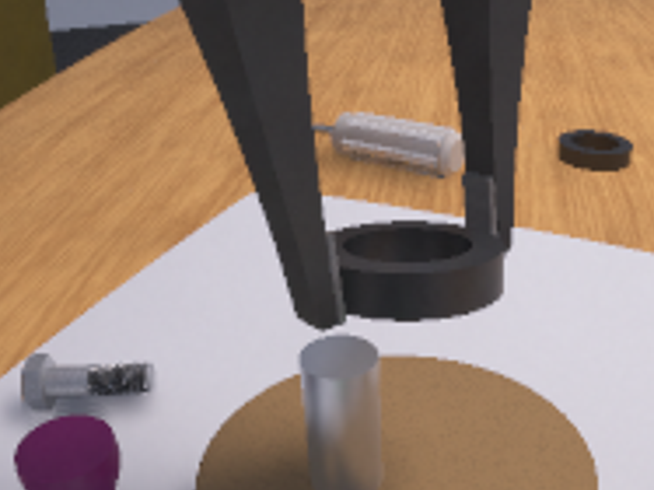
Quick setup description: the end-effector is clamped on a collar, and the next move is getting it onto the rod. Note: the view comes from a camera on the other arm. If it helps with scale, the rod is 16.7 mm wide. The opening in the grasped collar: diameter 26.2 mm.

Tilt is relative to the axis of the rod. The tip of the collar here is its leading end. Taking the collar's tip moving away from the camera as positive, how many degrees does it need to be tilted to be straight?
11°
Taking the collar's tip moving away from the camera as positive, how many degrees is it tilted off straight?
-11°
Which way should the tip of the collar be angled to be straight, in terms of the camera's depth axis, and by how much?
Away from the camera, 11°
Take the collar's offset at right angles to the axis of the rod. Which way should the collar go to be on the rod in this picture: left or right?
left
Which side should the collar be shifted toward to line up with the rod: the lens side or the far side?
the lens side
